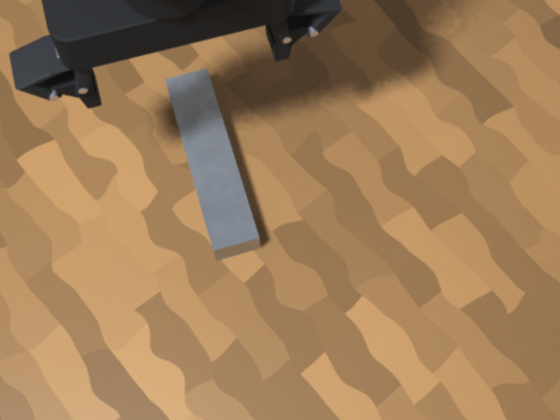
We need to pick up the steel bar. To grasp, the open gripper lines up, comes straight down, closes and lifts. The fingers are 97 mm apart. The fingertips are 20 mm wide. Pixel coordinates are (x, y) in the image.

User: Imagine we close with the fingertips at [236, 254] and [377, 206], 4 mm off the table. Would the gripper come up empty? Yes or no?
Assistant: Yes
